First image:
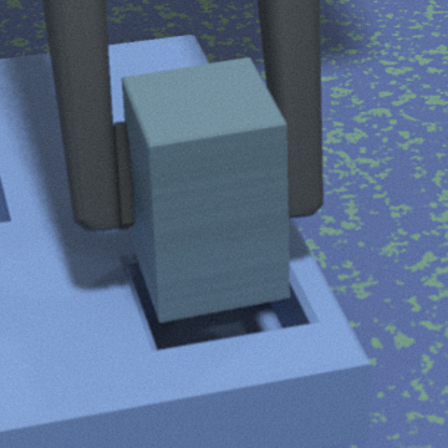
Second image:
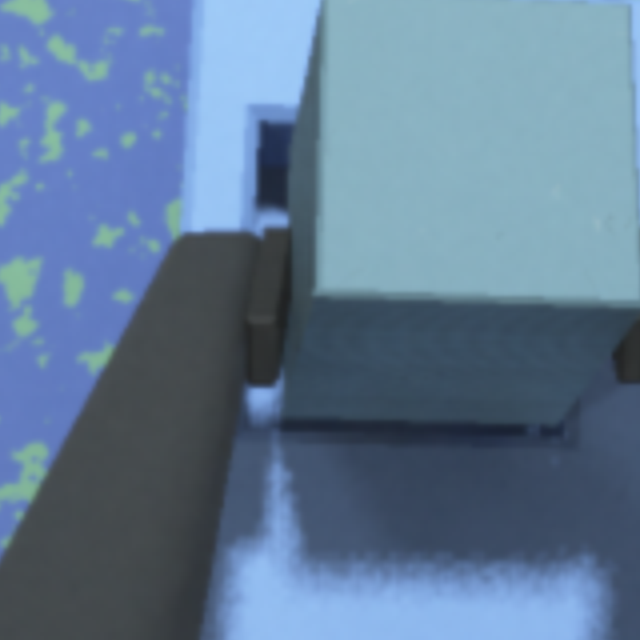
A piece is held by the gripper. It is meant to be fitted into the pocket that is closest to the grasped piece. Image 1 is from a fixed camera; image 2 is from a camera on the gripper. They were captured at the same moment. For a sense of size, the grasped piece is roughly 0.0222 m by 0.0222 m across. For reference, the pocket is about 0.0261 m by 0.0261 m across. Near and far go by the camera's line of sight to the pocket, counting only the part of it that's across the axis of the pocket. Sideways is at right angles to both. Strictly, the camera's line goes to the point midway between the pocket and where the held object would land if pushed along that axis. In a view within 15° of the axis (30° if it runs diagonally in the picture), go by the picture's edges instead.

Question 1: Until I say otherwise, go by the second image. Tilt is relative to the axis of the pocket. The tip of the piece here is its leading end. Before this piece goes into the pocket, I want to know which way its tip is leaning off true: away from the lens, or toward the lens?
Toward the lens

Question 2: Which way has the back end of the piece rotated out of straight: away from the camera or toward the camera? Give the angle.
Away from the camera, 3°

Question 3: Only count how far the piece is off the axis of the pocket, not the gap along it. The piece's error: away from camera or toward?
Toward the camera.

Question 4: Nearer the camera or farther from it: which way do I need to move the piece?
Farther from it.

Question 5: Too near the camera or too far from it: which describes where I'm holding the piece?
Too near the camera.

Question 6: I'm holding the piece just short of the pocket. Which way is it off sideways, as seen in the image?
Right.

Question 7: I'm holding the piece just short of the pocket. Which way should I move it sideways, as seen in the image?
Left.
